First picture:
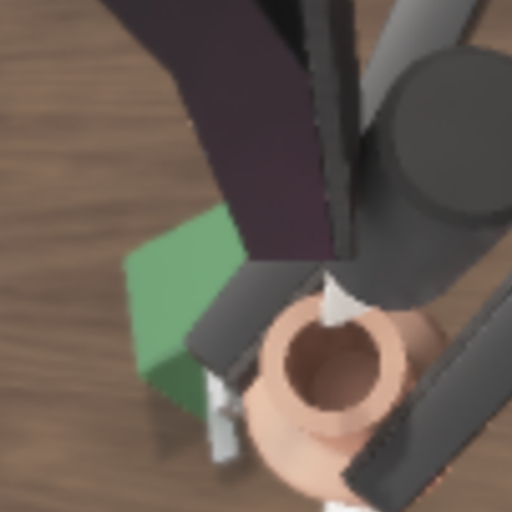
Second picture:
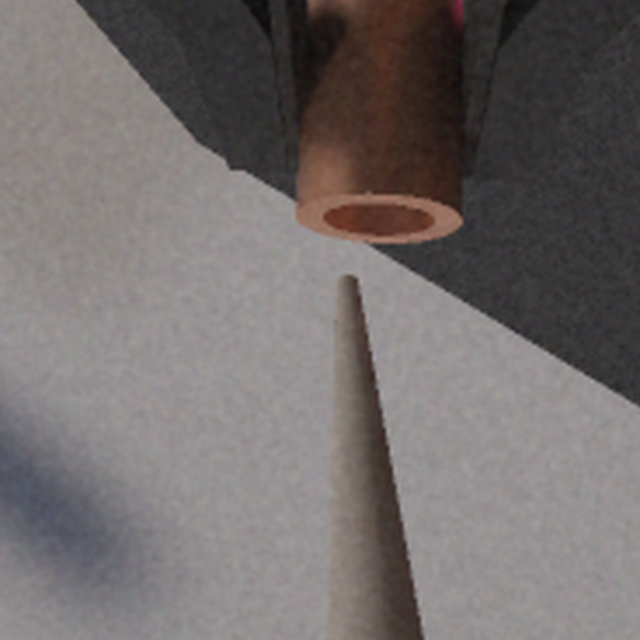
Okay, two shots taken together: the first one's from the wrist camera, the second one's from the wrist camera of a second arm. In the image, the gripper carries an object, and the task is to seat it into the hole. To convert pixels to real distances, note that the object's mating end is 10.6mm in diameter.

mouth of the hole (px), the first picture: (332, 363)
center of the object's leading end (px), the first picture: (330, 317)
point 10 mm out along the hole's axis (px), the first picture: (327, 355)
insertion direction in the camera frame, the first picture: [0.02, 0.20, 0.98]
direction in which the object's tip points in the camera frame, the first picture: [-0.17, 0.25, 0.95]
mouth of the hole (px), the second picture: (378, 220)
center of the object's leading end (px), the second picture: (346, 279)
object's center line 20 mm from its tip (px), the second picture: (363, 490)
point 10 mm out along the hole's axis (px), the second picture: (375, 318)
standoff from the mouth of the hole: 7.2 mm
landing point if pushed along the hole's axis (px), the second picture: (349, 208)
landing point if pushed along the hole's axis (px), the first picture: (334, 323)

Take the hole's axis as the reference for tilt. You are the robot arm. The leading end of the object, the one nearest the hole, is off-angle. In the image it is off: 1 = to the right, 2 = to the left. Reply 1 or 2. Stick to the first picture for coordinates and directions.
2

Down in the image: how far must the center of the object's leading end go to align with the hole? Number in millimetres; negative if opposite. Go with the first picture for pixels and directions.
4.7

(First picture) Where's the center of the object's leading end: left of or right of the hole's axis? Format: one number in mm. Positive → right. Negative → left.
0.1

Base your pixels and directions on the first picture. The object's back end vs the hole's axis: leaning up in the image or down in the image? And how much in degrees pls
3° up

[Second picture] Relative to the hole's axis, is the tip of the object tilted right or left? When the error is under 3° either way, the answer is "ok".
left

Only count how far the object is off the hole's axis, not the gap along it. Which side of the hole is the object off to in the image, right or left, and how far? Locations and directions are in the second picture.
Left, 2.9 mm
